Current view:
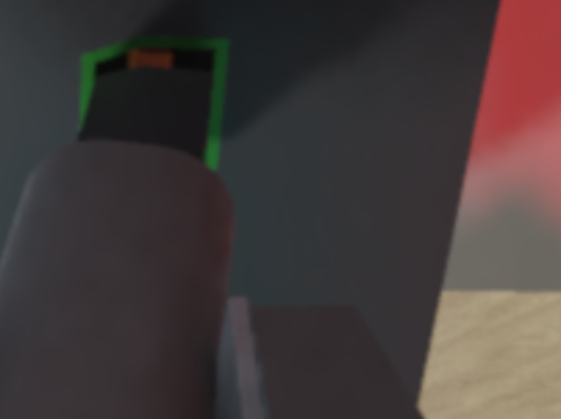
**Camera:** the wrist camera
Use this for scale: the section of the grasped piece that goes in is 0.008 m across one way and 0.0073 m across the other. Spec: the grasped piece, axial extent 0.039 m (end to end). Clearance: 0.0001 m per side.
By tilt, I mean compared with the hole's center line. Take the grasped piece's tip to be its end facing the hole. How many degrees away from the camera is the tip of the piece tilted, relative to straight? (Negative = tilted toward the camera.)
2°
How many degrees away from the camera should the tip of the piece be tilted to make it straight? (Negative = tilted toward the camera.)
-2°
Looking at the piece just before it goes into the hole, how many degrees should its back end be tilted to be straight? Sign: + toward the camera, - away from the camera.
-2°
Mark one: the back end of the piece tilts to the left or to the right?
left
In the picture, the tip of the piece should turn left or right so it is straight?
left
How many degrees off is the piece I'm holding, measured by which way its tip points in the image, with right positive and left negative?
8°
